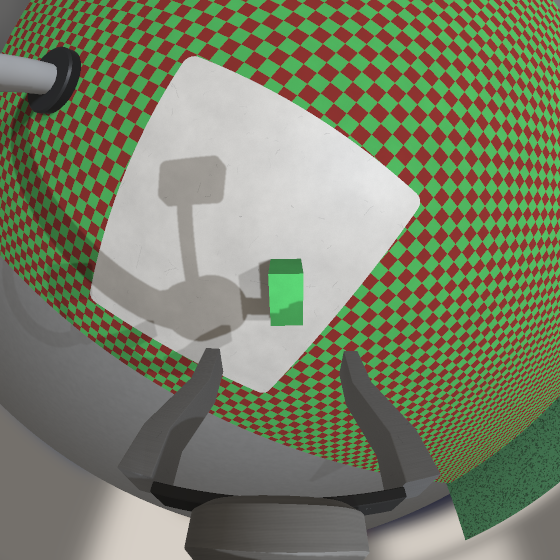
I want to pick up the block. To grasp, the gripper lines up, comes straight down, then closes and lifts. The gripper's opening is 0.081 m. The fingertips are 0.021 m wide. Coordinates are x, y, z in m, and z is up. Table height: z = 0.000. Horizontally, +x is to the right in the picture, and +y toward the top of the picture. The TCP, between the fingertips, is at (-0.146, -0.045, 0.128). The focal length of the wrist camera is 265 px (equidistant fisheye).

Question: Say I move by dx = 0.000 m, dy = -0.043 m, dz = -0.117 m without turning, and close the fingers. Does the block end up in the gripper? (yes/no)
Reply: no

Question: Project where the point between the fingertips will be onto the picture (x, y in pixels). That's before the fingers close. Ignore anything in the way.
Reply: (282, 322)

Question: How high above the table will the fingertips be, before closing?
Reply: 0.011 m

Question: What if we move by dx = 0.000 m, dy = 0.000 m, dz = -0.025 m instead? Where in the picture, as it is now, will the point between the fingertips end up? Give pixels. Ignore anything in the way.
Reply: (281, 340)

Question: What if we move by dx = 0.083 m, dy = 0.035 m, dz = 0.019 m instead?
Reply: (423, 334)

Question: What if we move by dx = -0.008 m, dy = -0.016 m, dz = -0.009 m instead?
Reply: (271, 370)

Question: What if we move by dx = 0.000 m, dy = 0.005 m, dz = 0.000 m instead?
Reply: (281, 358)

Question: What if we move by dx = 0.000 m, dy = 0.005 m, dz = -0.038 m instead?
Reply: (282, 325)

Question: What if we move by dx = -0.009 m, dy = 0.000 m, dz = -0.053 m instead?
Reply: (271, 320)

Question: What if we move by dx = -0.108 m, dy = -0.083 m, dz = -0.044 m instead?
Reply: (177, 388)

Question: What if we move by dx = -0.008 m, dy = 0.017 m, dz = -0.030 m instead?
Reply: (271, 318)
